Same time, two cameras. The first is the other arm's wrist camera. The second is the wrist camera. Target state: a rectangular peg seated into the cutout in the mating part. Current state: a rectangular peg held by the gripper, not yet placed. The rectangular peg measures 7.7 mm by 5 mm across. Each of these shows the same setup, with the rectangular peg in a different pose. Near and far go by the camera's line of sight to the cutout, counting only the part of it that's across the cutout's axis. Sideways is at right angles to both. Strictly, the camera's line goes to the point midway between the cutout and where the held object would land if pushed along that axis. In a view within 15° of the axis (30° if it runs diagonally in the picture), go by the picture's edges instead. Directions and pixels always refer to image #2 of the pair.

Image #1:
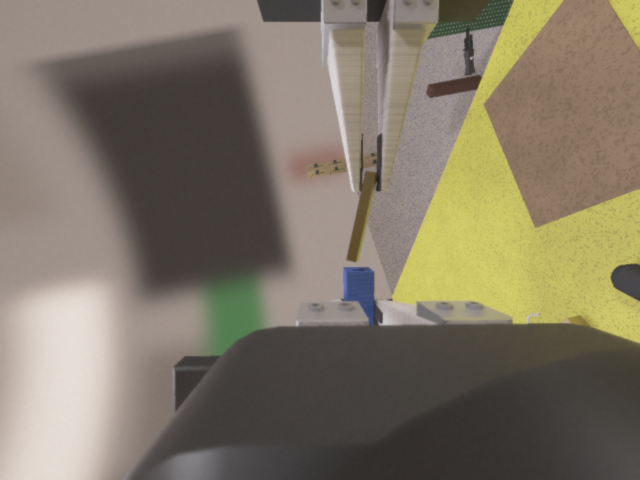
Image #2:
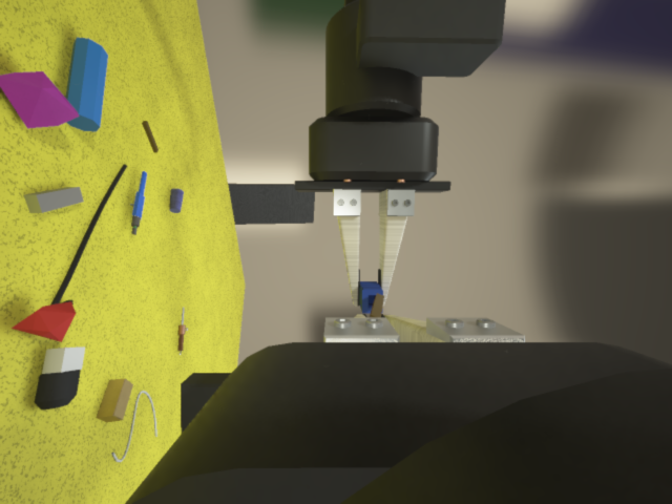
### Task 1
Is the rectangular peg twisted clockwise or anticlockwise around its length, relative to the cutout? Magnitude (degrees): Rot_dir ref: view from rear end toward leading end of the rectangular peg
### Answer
Clockwise, 18°

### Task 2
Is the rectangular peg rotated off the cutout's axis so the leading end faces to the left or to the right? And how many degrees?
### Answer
Right, 11°

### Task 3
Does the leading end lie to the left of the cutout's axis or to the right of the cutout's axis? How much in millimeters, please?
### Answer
Right, 4 mm

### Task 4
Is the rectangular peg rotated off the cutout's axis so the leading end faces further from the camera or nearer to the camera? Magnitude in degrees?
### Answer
Further, 6°

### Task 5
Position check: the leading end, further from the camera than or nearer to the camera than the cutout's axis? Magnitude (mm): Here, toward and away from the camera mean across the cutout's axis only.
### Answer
Nearer, 1 mm

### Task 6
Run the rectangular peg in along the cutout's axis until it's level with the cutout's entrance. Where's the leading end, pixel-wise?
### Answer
[377, 297]

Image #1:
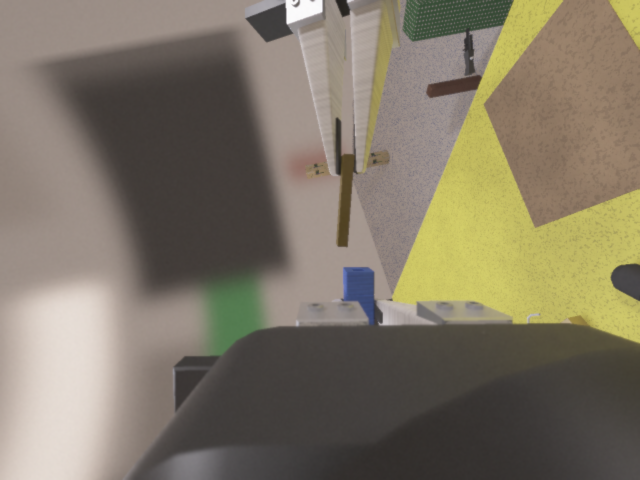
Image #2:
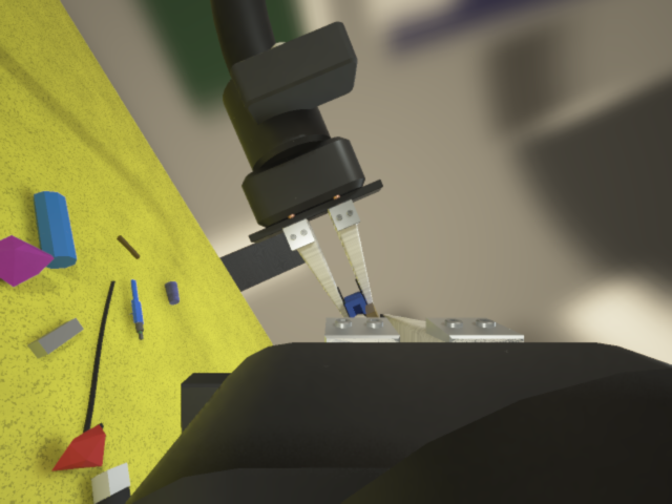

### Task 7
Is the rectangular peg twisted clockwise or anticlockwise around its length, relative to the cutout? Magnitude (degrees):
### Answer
Anticlockwise, 2°

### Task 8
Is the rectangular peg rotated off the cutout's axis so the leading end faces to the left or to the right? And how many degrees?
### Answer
Right, 6°

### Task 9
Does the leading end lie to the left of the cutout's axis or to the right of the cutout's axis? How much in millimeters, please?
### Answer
Right, 7 mm

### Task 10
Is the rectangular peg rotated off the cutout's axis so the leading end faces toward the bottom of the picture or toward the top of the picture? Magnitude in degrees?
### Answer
Down, 5°

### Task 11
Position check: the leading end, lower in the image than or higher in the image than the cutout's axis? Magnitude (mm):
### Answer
Higher, 4 mm

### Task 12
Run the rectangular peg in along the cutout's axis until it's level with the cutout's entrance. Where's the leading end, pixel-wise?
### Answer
[369, 305]

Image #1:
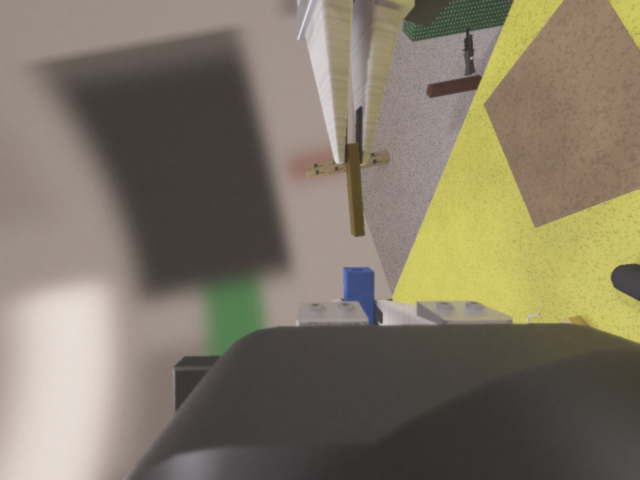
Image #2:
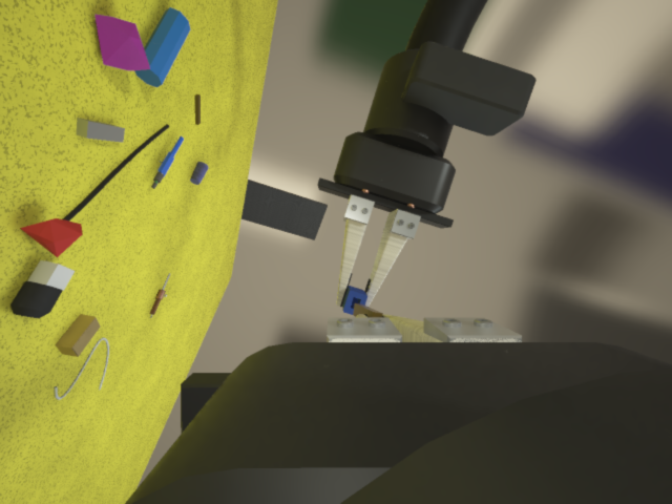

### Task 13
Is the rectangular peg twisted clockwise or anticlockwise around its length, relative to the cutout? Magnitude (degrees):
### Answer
Anticlockwise, 8°

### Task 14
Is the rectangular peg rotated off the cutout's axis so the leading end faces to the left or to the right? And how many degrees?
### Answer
Left, 7°

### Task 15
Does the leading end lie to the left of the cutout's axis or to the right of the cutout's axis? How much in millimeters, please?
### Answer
0 mm

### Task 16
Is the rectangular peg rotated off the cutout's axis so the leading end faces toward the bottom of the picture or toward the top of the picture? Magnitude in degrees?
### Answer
Down, 6°

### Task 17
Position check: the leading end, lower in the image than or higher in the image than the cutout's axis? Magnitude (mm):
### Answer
0 mm

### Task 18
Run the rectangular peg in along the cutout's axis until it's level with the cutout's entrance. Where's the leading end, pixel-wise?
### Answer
[355, 304]
